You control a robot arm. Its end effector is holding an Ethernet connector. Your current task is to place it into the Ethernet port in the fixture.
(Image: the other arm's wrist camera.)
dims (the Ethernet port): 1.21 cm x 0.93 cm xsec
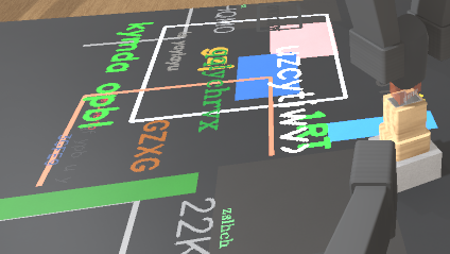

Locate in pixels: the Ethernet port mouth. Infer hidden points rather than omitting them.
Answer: [404, 99]
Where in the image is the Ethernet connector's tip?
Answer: [405, 93]
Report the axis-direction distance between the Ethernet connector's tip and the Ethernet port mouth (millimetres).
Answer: 4 mm
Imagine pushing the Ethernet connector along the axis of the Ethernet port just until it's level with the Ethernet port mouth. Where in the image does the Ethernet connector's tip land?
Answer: [405, 100]
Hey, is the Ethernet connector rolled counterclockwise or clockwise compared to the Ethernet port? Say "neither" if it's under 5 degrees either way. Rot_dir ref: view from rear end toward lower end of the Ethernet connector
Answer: counterclockwise
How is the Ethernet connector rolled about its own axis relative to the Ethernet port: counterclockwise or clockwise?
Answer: counterclockwise
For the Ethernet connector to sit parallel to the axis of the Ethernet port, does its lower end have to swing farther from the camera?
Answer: no
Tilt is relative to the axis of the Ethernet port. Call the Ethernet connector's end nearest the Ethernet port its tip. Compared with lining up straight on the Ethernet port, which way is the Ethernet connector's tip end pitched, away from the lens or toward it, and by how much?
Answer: Away from the lens, 26°
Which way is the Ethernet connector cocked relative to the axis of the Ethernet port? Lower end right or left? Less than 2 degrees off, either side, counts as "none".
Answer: none
